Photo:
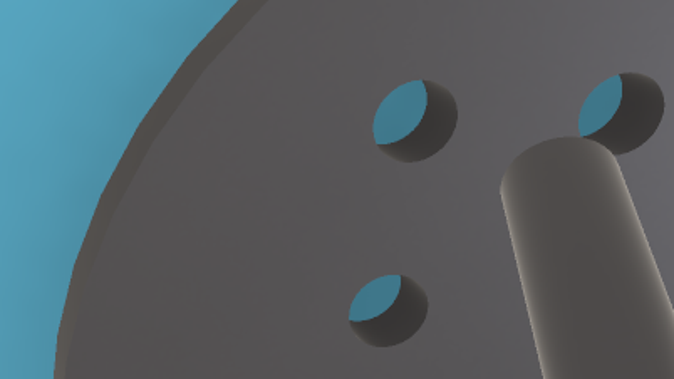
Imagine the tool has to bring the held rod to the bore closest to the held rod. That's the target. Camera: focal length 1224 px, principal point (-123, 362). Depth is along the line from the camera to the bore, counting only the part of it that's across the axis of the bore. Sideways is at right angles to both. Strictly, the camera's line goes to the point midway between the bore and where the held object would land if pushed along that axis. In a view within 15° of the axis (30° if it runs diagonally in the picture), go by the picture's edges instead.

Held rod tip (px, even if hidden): (557, 176)
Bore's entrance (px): (415, 121)
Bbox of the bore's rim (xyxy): [373, 80, 457, 162]
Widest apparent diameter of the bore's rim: 90 px
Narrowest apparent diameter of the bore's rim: 75 px
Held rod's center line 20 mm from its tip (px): (602, 325)
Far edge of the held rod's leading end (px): (587, 194)
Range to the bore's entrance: 14.3 cm
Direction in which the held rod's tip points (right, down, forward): [0.25, -0.63, 0.74]
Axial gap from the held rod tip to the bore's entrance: 31 mm
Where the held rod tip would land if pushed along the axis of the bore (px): (409, 98)
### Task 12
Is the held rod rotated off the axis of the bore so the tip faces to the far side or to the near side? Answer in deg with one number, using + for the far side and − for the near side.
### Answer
6
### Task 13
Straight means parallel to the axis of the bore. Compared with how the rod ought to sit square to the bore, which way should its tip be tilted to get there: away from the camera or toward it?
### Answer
Toward it
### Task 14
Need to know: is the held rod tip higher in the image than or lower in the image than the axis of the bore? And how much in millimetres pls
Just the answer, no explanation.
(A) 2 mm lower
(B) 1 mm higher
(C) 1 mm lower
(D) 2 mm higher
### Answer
D
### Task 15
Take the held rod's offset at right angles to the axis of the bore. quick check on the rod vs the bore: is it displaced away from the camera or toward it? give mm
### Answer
toward the camera, 2 mm
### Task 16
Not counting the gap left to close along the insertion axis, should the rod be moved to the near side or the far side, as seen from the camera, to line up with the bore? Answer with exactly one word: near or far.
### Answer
far
